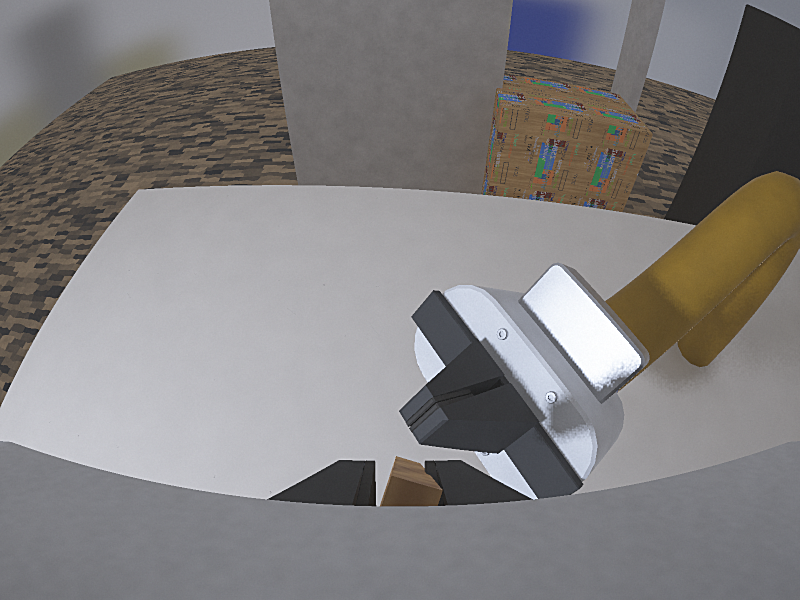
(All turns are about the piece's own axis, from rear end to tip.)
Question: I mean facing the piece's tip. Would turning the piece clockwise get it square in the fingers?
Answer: Yes
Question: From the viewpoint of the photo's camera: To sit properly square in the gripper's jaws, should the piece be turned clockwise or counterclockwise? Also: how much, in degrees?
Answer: 17 deg counterclockwise
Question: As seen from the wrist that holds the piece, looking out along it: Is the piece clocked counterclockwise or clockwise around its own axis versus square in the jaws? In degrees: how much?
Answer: 17 deg clockwise
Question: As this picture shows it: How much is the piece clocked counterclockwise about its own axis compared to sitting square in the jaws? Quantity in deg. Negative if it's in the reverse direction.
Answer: -17
